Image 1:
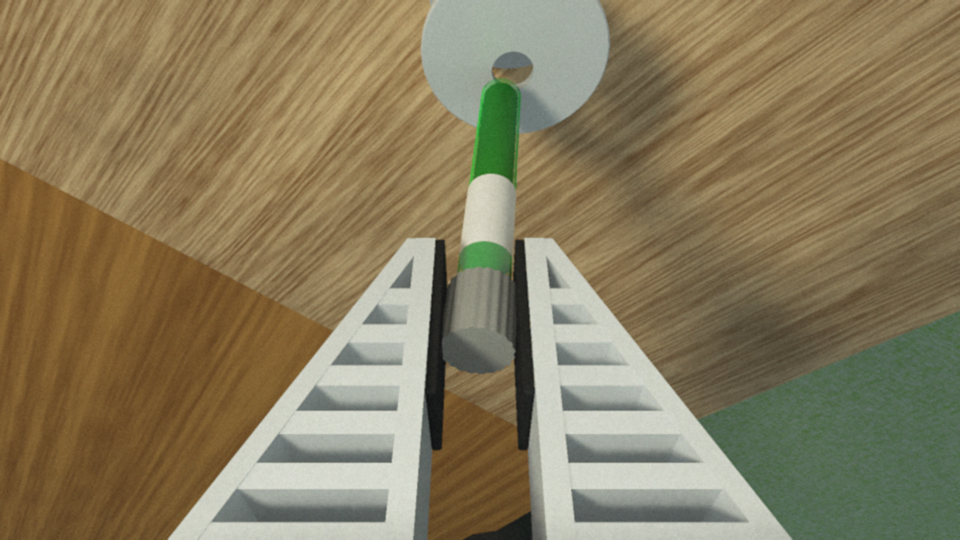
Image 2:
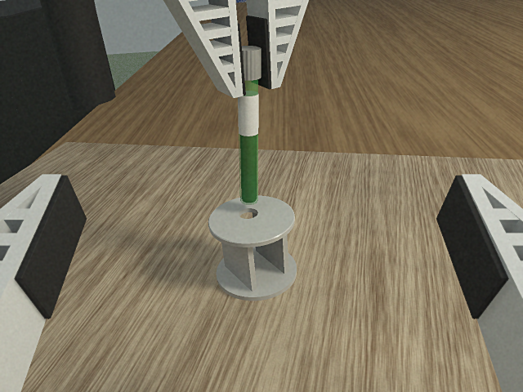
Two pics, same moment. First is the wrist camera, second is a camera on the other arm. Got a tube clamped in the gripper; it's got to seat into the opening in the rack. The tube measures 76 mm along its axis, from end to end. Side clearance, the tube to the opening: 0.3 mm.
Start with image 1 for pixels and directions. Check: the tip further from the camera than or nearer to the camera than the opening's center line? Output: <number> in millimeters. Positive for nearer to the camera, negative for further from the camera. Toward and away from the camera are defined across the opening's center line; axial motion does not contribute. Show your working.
Image 1: tip at (501, 94), opening at (512, 71)
Image 2: tip at (249, 200), opening at (248, 213)
Let g be the gap along the axis, d the offset away from image 1's camera, and s the offset to the right in image 1
s ≈ -3.0 mm
In image 1 it looks 5.0 mm out along the axis: 0.49 g + 0.87 d + 0.02 s = 5.0
In image 2 it looks 6.4 mm out along the axis: 0.85 g + 0.46 d - 0.27 s = 6.4
Solving: g = 4.9 mm, d = 3.0 mm
So: -3.0
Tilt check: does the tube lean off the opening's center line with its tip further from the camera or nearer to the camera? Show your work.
Tip at (501, 94)
50 mm back along its center line: (487, 237)
If it were straight, that would be at (507, 242)
The difference has a component of 6.2 px nearer to the camera
At about 3.98 px/mm, that's 6.2 / 3.98 = 1.6 mm
Its rear end leans asin(1.6 / 50) = 2° that way, so its tip points further from the camera
So: Further
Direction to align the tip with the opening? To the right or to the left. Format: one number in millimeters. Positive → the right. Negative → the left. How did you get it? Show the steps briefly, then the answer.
Tip at (501, 94), opening at (512, 71)
Gap along the axis ≈ 4.9 mm
Pushed straight in, it lands at (500, 83)
Its miss has a component of 12.6 px to the left
Scale that way ≈ 4.19 px/mm
Offset = 12.6 / 4.19 = 3.0 mm
So: 3.0
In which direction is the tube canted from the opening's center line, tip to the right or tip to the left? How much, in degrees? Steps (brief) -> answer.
Tip at (501, 94)
50 mm back along its center line: (487, 237)
If it were straight, that would be at (507, 242)
The difference has a component of 19.3 px to the left
At about 5.53 px/mm, that's 19.3 / 5.53 = 3.5 mm
Its rear end leans asin(3.5 / 50) = 4° that way, so its tip points to the right
So: 4 degrees right
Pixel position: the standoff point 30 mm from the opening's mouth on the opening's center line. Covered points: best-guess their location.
(517, 146)
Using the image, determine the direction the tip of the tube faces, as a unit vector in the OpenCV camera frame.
[0.07, -0.71, 0.70]
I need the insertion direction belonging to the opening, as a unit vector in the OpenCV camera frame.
[0.00, -0.73, 0.68]
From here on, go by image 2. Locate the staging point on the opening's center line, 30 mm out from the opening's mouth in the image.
(242, 160)
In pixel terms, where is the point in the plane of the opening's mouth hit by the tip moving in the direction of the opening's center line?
(250, 209)
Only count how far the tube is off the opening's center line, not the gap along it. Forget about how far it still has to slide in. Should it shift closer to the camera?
Yes
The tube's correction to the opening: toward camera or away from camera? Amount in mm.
Toward camera, 4.1 mm.
